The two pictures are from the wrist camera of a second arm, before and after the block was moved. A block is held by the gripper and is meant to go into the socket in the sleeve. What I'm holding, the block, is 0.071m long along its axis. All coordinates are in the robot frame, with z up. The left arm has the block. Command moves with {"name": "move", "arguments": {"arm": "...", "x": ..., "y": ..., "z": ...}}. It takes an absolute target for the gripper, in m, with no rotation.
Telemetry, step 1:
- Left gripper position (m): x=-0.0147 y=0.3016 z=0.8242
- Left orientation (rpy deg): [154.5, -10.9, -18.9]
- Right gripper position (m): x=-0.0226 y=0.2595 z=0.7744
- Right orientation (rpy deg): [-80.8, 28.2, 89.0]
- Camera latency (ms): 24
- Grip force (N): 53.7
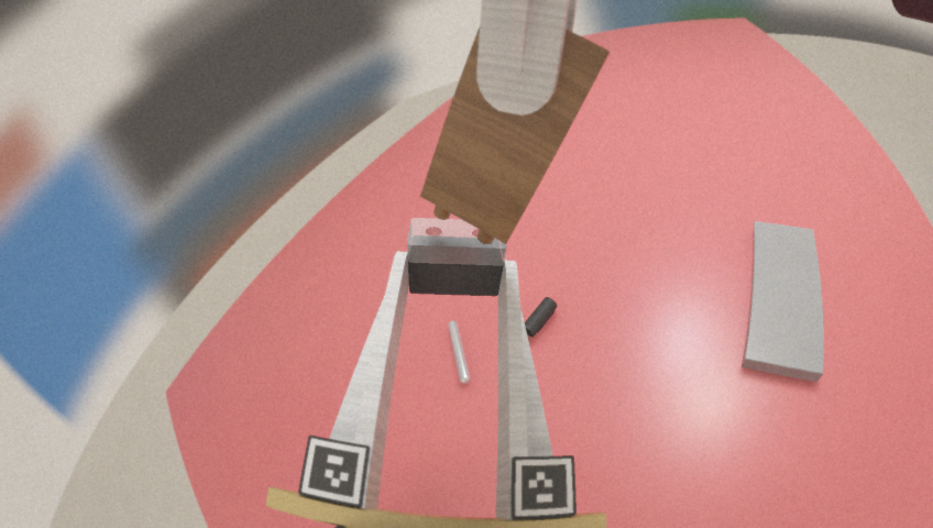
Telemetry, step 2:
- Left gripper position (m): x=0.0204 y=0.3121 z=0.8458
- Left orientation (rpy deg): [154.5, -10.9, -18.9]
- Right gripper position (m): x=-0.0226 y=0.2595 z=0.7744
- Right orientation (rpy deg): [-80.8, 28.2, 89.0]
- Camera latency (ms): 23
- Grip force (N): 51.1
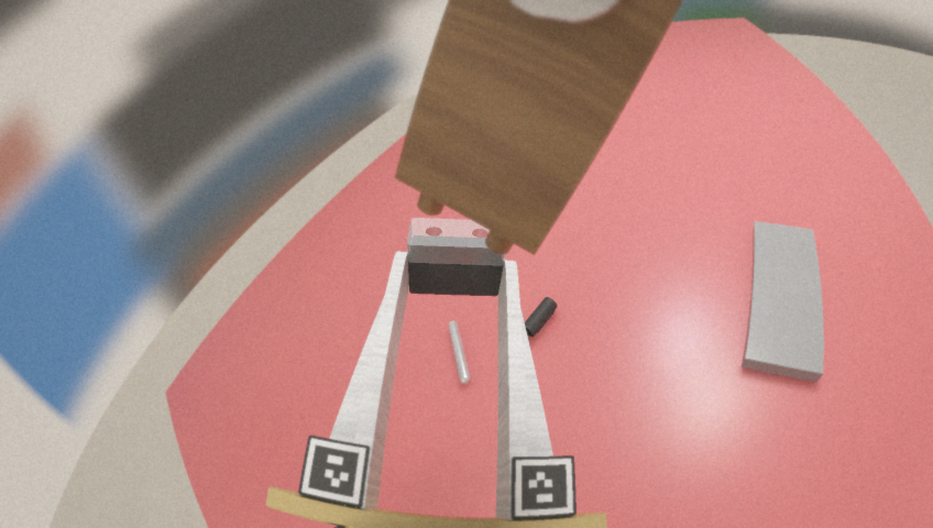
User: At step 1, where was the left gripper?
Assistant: x=-0.0147 y=0.3016 z=0.8242
